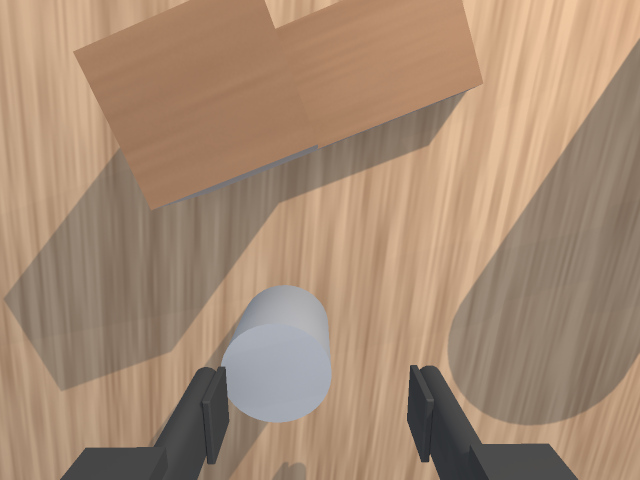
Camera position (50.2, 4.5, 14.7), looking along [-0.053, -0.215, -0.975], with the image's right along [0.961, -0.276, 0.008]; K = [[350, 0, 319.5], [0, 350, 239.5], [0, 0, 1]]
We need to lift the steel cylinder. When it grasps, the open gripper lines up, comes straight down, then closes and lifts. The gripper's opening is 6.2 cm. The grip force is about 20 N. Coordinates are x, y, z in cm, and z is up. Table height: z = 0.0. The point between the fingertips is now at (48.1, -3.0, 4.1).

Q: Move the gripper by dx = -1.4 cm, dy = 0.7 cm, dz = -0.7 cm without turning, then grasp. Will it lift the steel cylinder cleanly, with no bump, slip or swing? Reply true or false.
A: true

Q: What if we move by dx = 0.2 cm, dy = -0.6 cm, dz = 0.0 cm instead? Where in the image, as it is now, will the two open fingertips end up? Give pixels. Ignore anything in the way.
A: (239, 407) and (417, 406)

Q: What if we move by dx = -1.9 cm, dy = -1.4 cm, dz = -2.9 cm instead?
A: (213, 389) and (355, 388)
